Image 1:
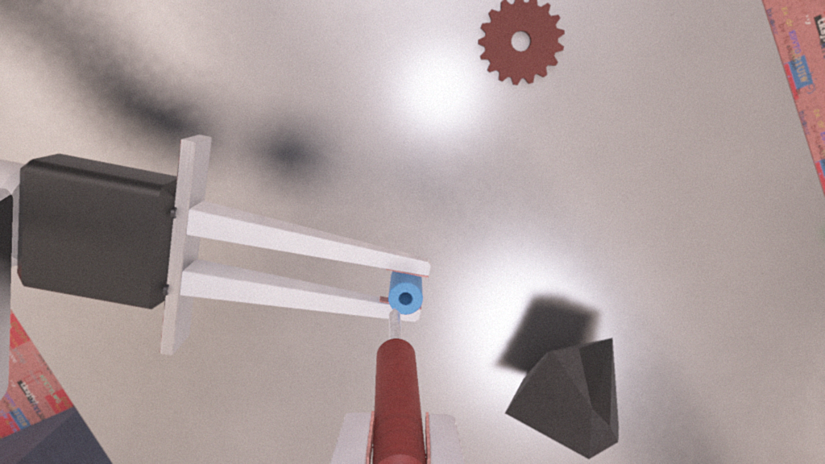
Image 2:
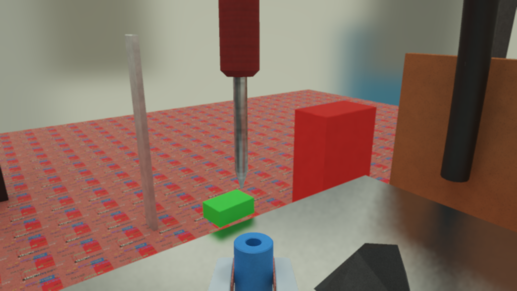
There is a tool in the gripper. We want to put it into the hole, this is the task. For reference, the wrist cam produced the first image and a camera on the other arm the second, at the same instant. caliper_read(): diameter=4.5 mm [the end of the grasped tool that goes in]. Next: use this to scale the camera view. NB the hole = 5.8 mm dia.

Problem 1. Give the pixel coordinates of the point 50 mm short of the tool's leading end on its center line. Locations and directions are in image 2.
(239, 33)
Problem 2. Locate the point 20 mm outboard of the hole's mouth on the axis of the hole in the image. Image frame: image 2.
(253, 190)
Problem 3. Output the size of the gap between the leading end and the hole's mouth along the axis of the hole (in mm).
22.8 mm
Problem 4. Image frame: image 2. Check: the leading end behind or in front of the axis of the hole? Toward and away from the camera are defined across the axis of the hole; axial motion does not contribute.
In front
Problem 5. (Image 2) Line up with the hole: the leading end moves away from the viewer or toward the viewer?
Away
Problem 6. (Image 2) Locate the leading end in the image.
(241, 188)
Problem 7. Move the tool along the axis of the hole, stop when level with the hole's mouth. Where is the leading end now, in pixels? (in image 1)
(396, 288)
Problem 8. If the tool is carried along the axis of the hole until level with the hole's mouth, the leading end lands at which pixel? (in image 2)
(242, 248)
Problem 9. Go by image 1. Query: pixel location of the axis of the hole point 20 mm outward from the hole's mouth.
(404, 317)
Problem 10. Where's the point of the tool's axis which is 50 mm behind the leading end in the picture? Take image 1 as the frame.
(396, 373)
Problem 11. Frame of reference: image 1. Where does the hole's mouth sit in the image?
(405, 299)
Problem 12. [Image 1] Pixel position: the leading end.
(394, 308)
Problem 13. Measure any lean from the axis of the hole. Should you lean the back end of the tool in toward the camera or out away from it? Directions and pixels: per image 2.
toward
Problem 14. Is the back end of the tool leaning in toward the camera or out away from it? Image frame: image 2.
away
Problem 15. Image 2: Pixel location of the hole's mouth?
(253, 241)
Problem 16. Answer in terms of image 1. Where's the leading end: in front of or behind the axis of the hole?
In front
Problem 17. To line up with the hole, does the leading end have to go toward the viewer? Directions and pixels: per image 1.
No
